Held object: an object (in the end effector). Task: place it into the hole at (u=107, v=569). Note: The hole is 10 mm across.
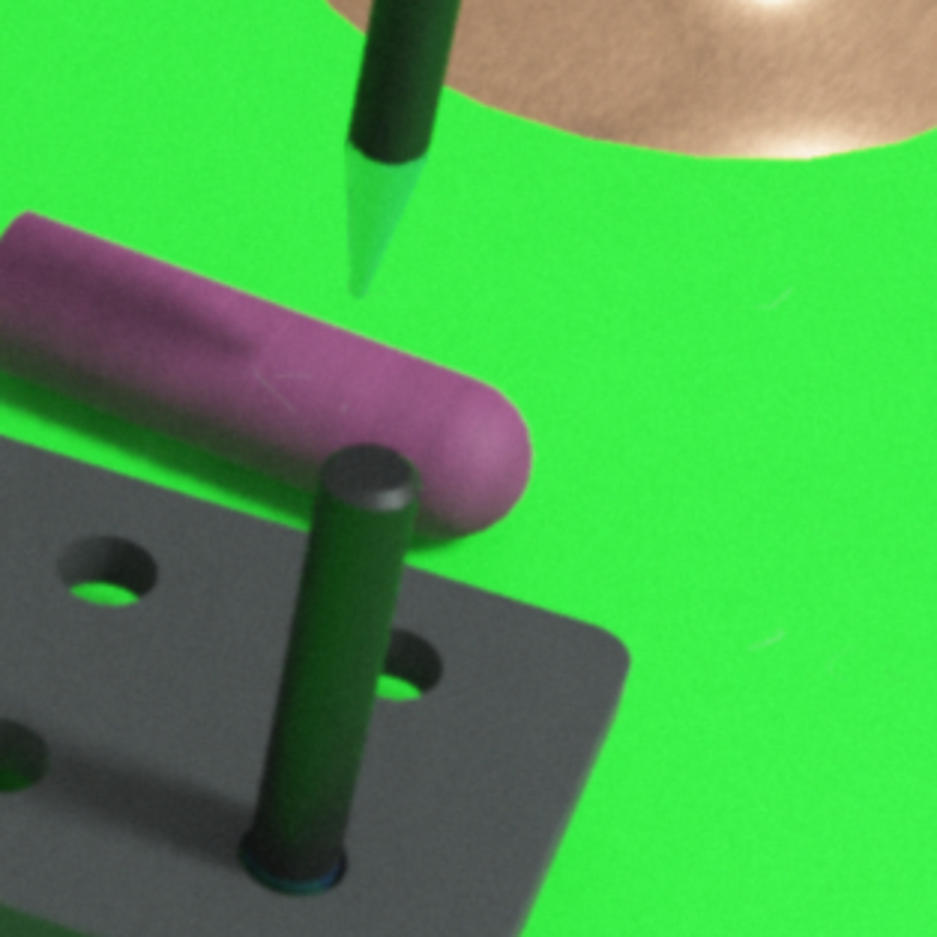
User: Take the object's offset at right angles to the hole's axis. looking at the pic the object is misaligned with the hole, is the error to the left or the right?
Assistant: to the right
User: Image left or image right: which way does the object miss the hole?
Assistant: Image right
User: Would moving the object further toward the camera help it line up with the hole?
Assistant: Yes
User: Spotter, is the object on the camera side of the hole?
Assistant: No
